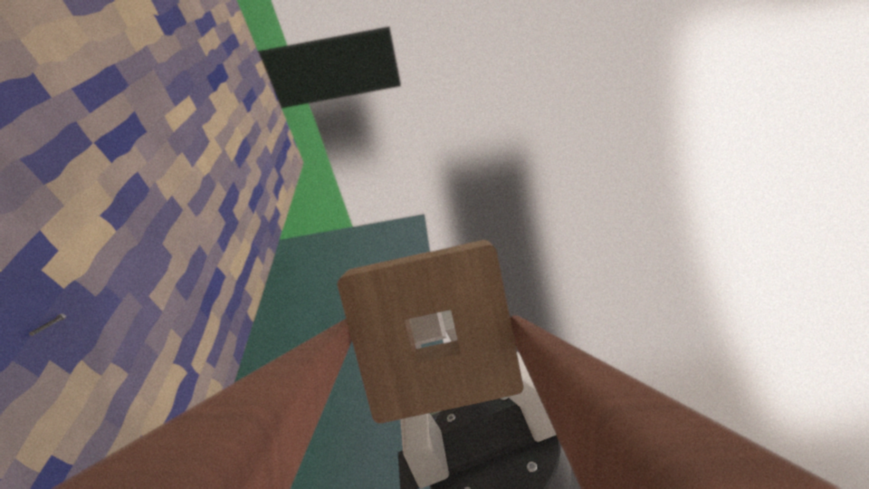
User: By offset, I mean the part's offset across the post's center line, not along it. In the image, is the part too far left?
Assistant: No
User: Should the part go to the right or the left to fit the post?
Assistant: It should go to the left.
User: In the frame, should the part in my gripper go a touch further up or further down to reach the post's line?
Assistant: down
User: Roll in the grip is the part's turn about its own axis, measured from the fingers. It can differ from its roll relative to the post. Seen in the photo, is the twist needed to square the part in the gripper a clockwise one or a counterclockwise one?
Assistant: It's a clockwise twist.
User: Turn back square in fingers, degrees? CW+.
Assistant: +12°
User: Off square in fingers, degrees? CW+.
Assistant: -12°
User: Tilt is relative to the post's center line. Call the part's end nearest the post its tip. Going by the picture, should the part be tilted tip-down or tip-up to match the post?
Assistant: tip-down
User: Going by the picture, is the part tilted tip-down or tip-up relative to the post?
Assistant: tip-up
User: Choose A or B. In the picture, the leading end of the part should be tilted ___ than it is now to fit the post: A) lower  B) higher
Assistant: A
